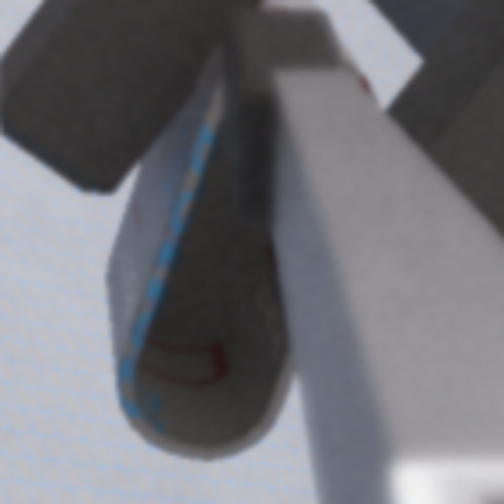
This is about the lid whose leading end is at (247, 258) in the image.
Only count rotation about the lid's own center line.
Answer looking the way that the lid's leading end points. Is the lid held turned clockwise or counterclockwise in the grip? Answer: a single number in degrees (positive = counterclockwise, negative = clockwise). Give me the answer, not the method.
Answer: -19
